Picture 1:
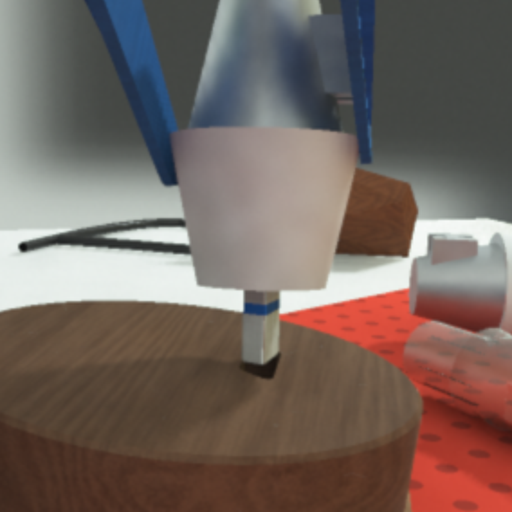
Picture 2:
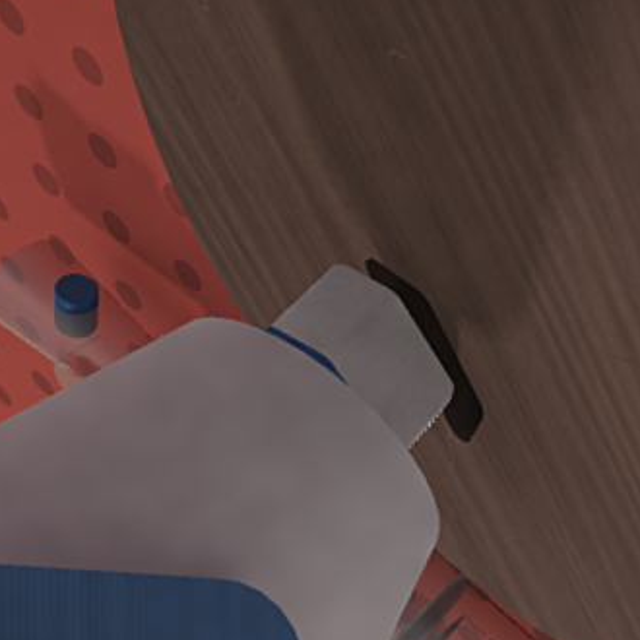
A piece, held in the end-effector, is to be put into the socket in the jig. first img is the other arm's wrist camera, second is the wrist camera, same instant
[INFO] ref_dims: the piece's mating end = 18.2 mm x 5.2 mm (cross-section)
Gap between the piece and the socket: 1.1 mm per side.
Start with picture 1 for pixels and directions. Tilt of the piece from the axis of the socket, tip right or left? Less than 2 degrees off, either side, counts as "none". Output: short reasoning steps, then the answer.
Tip at (259, 357)
50 mm back along its center line: (266, 108)
If it were straight, that would be at (291, 108)
The difference has a component of 24.8 px left
At about 5.15 px/mm, that's 24.8 / 5.15 = 4.8 mm
Its tail end leans asin(4.8 / 50) = 6° that way, so its tip points right
Final answer: Right
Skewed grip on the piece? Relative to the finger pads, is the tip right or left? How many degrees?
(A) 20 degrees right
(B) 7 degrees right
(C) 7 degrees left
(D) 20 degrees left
C
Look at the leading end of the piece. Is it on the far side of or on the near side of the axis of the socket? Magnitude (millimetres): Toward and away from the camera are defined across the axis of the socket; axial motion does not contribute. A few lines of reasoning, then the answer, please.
Picture 1: tip at (259, 357), socket at (260, 362)
Picture 2: tip at (408, 341), socket at (433, 354)
Let g be the gap along the axis, d the offset away from picture 1's camera, and s the offset to the right in picture 1
s ≈ -0.3 mm
In picture 1 it looks 1.0 mm out along the axis: 0.96 g + 0.29 d = 1.0
In picture 2 it looks -2.3 mm across the axis (down is positive): 0.96 d - 0.28 s = -2.3
Solving: g = 1.8 mm, d = -2.5 mm
Final answer: 2.5 mm to the near side
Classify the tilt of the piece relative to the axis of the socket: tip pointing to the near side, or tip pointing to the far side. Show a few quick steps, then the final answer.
If it were straight, the piece would be seen about 73° from end-on
It's seen about 82° from end-on
Its tail end leans 82 - 73 = 9° to the far side, so its tip points to the near side
Final answer: Near side
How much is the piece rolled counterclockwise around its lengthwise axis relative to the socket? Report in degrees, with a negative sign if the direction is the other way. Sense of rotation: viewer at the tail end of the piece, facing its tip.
-4
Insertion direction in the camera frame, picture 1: [-0.11, 0.96, 0.26]
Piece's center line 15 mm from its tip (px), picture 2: (305, 449)
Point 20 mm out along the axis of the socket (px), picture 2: (266, 473)
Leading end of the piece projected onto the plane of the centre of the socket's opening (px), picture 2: (422, 331)
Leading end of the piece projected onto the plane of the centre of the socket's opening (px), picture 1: (258, 366)
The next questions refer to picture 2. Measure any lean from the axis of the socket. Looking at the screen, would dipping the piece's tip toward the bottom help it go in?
Yes
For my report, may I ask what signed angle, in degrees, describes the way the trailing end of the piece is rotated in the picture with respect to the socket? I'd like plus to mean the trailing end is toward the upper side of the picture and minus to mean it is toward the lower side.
-10°
